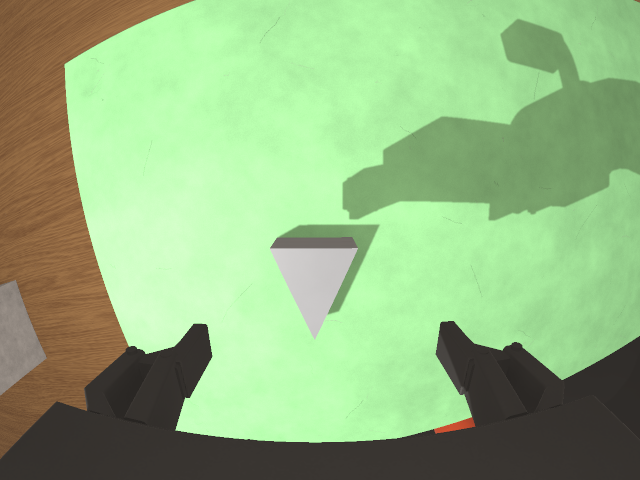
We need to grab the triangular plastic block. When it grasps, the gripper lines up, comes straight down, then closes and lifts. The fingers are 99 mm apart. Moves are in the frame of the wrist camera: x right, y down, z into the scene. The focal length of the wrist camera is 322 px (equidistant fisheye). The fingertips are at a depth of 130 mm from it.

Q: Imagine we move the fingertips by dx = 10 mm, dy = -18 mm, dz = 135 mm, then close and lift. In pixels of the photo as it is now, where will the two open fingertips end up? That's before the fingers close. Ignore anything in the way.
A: (274, 271) and (392, 270)

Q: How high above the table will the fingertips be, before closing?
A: 14 mm

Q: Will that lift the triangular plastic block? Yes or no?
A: Yes
